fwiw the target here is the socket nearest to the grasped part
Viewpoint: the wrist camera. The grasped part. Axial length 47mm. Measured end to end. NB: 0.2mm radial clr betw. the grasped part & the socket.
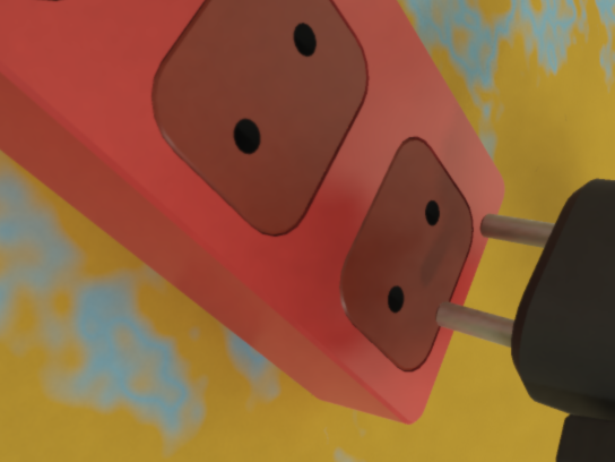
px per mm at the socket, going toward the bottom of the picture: 5.5

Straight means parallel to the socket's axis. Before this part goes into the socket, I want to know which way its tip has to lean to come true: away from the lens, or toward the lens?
Away from the lens

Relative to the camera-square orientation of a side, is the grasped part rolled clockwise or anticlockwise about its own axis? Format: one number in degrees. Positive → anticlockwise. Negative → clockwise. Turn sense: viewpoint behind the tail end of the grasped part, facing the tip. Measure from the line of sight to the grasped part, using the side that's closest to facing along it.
-27
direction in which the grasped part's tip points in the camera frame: [-0.70, -0.21, 0.68]

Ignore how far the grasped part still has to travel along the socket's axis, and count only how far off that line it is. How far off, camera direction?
4.7 mm too far from the camera.

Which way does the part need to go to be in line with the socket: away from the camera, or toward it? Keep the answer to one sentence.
It needs to go toward the camera.

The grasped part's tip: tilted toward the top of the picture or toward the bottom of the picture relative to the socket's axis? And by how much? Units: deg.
10° up
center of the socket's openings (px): (414, 254)
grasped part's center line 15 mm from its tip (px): (551, 287)
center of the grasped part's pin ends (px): (462, 267)
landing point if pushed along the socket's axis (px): (429, 266)
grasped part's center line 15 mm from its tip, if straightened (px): (550, 270)
